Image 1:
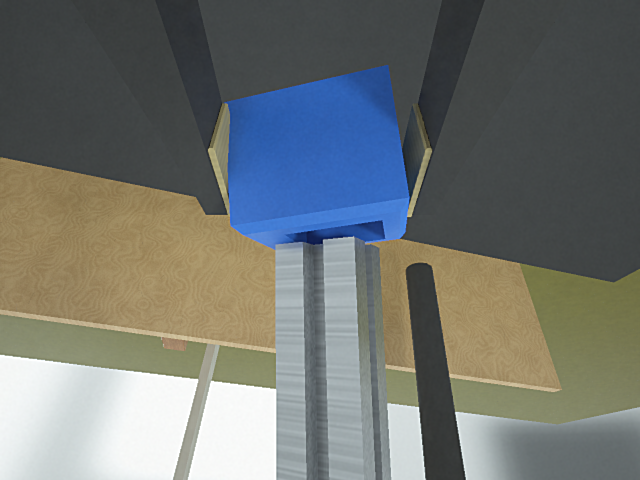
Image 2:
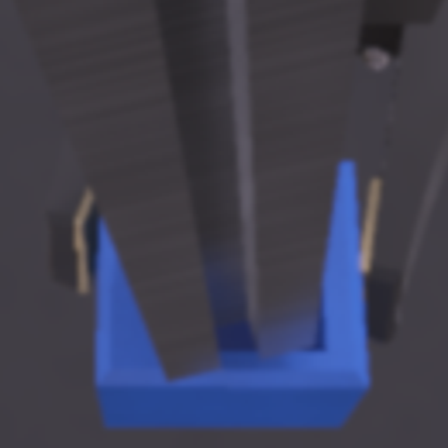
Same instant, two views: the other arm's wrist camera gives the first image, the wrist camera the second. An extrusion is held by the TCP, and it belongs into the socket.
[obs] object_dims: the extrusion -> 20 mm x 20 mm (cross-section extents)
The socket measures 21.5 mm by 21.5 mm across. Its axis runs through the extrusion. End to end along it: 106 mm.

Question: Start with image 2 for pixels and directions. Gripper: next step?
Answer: Swing the extrusion's back end 4° right and 2° away from the camera, pivoting on its tip. Roll it 13° clockwise, as seen from its back end. Shift the extrusion 2.5 mm right and 3.7 mm away from the camera. Then slide it straight in.
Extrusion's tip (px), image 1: (330, 246)
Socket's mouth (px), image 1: (339, 237)
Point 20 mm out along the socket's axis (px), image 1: (349, 320)
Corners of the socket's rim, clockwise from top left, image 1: (284, 234), (382, 220), (385, 239), (307, 249)
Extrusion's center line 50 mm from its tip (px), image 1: (336, 460)
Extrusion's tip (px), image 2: (222, 293)
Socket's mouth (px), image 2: (244, 274)
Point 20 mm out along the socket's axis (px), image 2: (254, 225)
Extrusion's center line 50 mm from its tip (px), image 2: (203, 158)
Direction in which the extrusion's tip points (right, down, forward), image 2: [0.10, 0.38, 0.92]
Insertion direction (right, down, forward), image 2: [0.02, 0.41, 0.91]
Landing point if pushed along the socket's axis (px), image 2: (221, 296)
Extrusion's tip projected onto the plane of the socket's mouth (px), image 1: (329, 241)
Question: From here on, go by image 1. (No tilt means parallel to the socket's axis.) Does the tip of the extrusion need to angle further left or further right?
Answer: Further left
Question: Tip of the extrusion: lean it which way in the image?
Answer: Left
